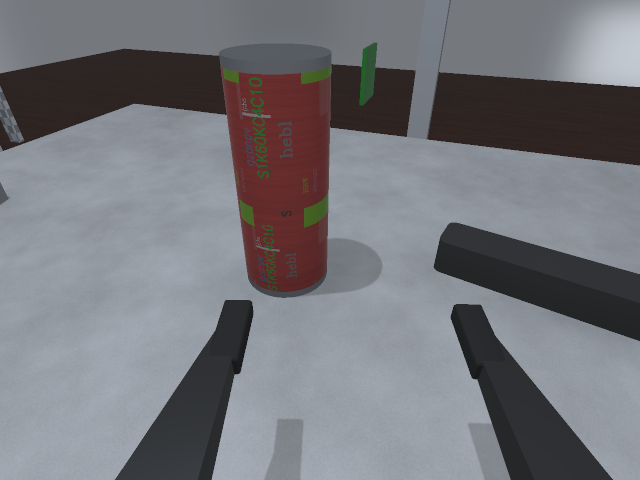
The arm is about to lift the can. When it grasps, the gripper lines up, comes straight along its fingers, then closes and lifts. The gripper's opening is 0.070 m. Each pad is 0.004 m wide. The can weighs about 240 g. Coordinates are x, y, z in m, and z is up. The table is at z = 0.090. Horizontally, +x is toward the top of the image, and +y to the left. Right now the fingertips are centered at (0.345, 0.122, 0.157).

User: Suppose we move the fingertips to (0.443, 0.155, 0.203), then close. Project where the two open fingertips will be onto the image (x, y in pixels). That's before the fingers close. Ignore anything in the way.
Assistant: (206, 98) and (347, 100)

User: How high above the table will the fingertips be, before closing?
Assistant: 0.113 m

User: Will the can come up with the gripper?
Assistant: Yes

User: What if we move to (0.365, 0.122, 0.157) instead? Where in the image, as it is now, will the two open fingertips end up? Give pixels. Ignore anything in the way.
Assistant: (260, 271) and (437, 274)

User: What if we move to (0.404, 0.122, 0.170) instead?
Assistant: (268, 195) and (420, 197)
